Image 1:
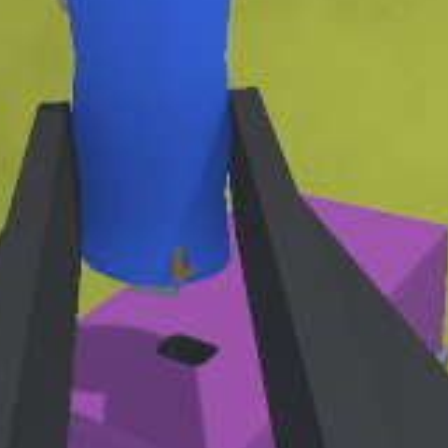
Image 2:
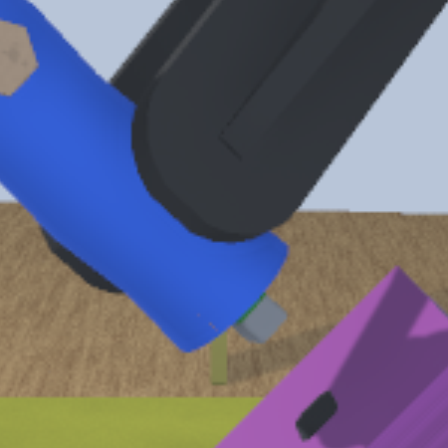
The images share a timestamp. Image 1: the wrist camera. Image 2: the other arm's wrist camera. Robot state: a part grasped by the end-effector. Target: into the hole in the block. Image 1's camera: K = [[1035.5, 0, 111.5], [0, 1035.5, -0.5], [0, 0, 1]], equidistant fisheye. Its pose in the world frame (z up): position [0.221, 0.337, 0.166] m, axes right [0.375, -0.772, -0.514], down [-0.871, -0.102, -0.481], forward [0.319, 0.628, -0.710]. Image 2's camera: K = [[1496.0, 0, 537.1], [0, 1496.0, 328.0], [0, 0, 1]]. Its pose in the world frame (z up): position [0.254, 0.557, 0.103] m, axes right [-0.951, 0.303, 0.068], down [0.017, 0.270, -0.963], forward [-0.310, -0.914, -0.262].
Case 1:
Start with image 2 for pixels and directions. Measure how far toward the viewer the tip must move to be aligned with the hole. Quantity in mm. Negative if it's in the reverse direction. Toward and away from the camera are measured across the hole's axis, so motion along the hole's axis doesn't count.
-1.7
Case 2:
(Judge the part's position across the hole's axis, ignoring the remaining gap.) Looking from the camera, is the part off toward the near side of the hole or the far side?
Near side
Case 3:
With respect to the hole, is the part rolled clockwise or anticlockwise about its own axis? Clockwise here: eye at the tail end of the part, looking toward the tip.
anticlockwise
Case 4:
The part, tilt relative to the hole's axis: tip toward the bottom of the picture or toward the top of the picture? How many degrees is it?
0 deg
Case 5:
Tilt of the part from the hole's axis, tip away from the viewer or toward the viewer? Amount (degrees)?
toward, 3 deg
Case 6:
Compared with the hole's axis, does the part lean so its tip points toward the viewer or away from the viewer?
toward
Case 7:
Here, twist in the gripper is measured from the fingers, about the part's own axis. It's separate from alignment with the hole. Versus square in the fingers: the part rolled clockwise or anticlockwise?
clockwise
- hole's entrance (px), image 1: [186, 349]
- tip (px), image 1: [155, 286]
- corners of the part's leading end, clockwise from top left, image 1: [137, 273], [186, 281], [174, 299], [124, 290]
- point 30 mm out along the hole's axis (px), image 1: [172, 134]
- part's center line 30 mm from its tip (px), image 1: [149, 52]
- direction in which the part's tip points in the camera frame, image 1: [0.04, 0.96, 0.29]
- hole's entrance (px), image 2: [316, 415]
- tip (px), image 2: [268, 328]
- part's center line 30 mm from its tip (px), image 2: [45, 124]
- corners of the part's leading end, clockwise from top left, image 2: [272, 312], [290, 314], [264, 344], [246, 342]
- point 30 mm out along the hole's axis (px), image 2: [106, 226]
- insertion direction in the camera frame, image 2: [0.64, 0.65, 0.41]
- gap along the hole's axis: 11.1 mm
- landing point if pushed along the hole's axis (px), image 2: [342, 395]
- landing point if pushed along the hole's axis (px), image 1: [161, 360]
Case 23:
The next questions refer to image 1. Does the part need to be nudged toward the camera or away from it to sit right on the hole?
Away from it
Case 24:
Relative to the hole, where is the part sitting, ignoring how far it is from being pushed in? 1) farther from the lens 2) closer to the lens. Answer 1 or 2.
2
